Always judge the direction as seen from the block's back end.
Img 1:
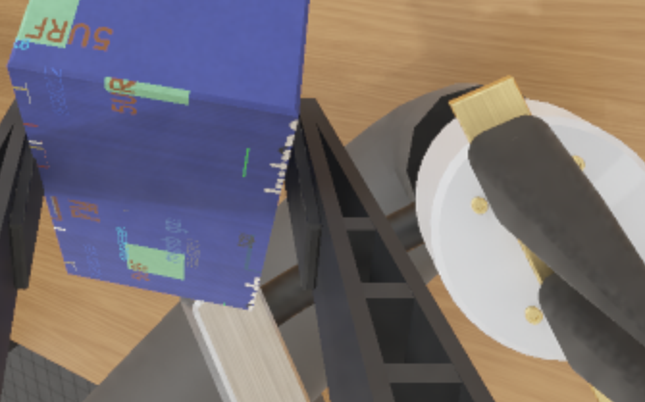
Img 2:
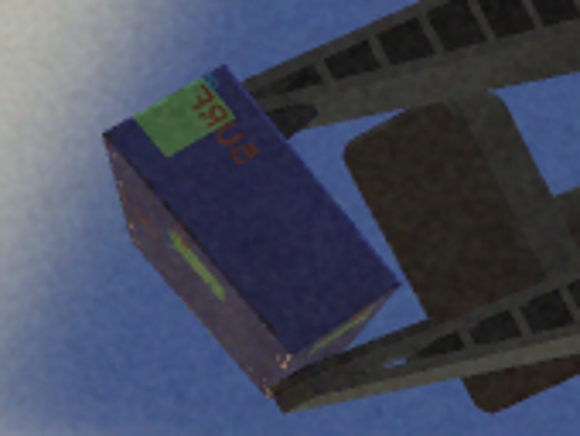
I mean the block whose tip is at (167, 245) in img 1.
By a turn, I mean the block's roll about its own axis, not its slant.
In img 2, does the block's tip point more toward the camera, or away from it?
toward
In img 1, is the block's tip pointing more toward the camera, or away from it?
away
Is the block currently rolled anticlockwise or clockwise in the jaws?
clockwise
